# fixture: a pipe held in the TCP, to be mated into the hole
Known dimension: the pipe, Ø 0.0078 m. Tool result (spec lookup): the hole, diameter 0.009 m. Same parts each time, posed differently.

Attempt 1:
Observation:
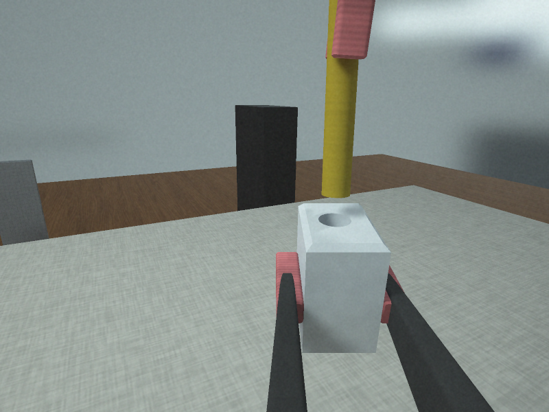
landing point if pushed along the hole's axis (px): (334, 215)
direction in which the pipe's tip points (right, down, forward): [0.00, 0.96, 0.27]

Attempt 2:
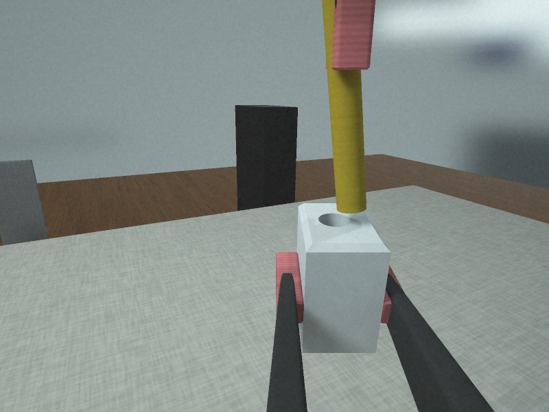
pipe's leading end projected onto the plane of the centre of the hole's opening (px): (350, 221)
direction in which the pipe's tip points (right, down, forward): [0.13, 0.94, 0.31]

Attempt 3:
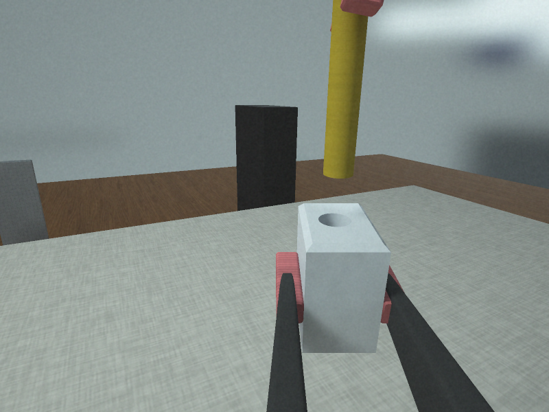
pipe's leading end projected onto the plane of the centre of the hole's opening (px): (334, 219)
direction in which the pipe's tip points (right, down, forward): [0.00, 0.92, 0.38]

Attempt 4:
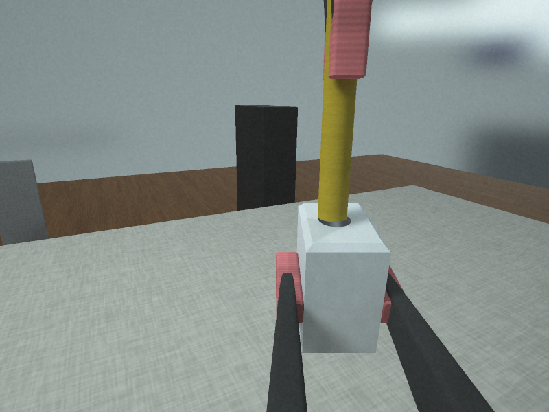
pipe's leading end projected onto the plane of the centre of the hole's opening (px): (331, 222)
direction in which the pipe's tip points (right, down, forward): [0.00, 0.95, 0.31]

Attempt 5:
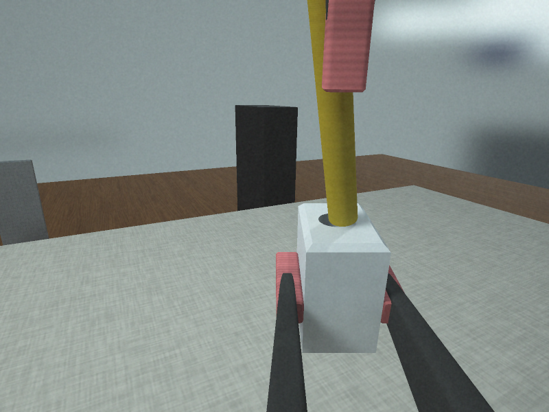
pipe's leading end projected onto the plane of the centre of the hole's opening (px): (342, 221)
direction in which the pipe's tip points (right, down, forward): [0.17, 0.82, 0.55]

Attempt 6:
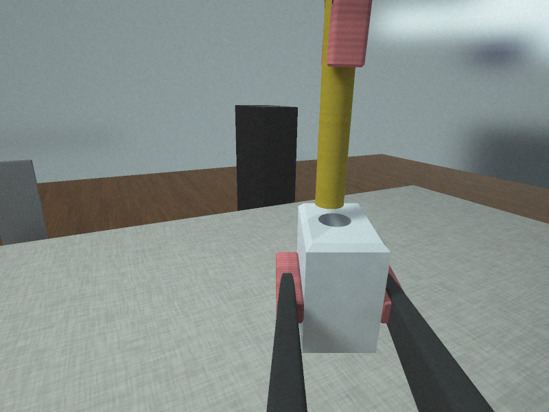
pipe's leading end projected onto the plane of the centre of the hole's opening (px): (328, 217)
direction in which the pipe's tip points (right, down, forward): [0.00, 0.92, 0.38]

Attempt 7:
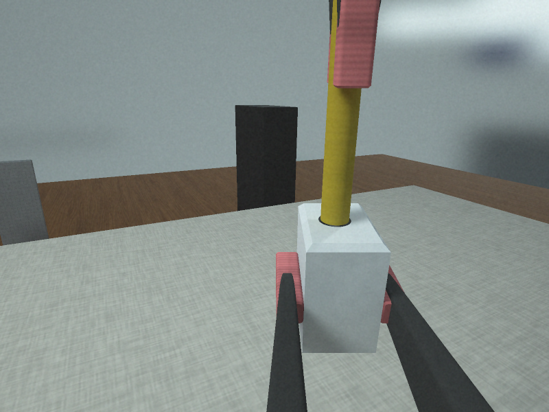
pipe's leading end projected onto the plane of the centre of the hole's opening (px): (334, 219)
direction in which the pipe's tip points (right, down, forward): [0.00, 0.92, 0.38]
